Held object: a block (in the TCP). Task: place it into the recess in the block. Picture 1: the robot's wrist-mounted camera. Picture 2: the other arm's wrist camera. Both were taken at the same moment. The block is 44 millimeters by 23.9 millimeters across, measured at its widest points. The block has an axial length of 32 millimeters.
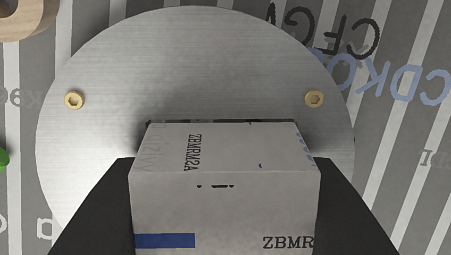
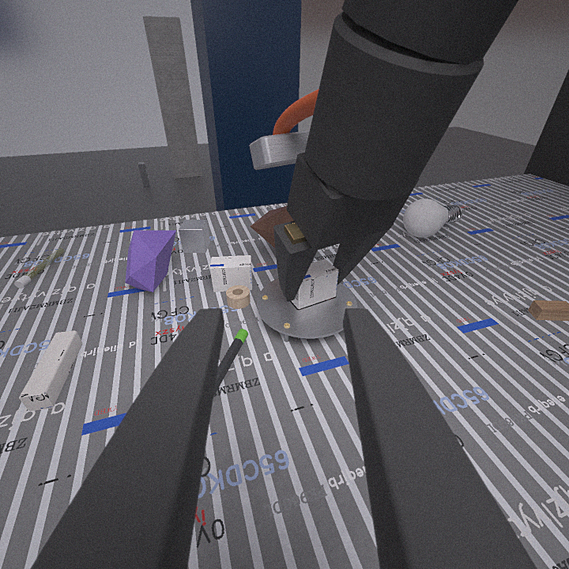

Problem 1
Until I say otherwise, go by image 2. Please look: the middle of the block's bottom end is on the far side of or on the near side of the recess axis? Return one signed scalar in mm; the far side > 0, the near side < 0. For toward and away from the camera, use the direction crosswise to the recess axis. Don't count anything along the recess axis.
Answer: 0.2
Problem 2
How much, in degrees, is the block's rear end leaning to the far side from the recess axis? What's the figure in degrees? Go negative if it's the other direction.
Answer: 0
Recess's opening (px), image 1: (221, 158)
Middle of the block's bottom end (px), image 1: (222, 158)
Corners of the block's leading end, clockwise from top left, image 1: (148, 122), (295, 121), (290, 191), (153, 192)
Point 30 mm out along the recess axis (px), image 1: (223, 211)
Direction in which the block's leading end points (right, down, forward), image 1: [-0.02, -0.37, 0.93]
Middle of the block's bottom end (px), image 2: (311, 296)
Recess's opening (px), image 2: (311, 296)
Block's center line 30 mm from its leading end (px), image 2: (313, 271)
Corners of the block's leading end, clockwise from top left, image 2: (286, 296), (323, 284), (336, 296), (298, 309)
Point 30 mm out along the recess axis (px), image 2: (312, 271)
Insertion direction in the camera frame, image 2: [0.00, 0.81, 0.58]
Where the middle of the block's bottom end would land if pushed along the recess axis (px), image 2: (311, 296)
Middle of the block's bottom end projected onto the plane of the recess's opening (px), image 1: (222, 158)
